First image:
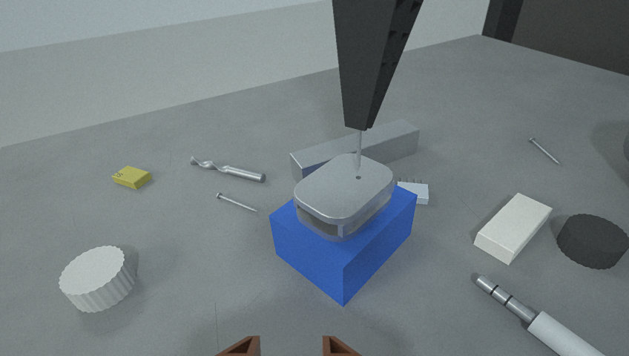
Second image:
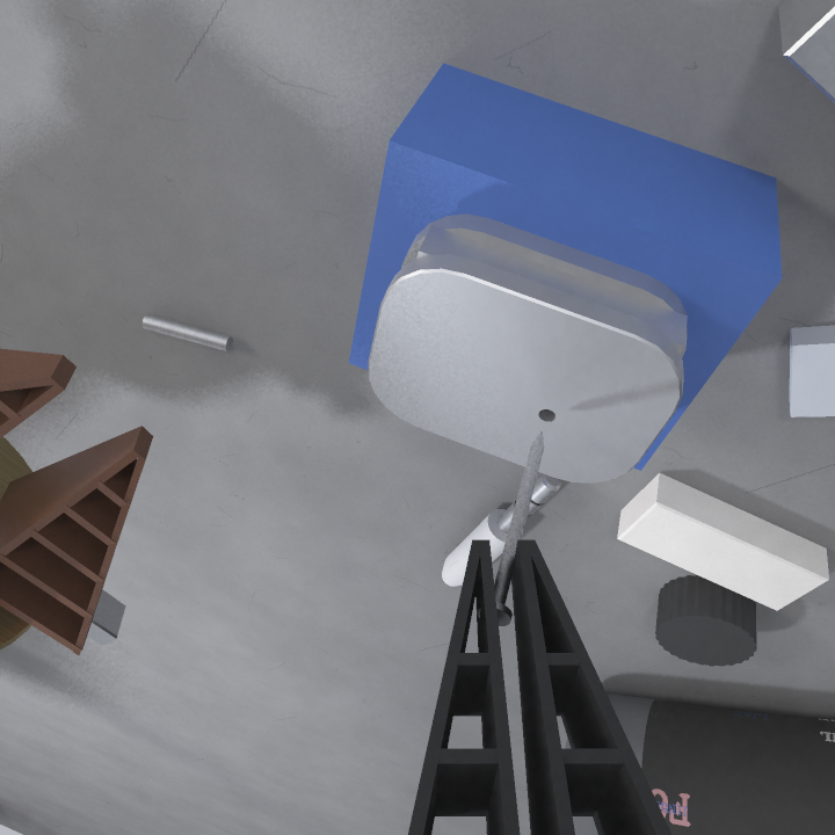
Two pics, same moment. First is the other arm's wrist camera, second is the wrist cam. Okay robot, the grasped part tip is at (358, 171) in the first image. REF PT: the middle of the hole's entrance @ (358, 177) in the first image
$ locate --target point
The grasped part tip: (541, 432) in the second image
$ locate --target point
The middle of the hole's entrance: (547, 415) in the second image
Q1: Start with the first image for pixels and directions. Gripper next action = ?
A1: It's lined up and straight, so guide it straight in.
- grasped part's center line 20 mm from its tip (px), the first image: (359, 138)
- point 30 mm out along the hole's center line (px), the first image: (360, 129)
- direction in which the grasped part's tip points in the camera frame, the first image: [0.06, 0.78, 0.62]
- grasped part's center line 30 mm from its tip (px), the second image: (504, 576)
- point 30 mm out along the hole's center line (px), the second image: (512, 553)
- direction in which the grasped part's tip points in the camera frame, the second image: [0.29, -0.70, 0.66]
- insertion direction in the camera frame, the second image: [0.29, -0.70, 0.66]
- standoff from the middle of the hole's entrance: 4.5 mm
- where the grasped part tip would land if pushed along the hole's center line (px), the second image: (545, 414)
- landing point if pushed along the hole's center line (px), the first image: (357, 177)
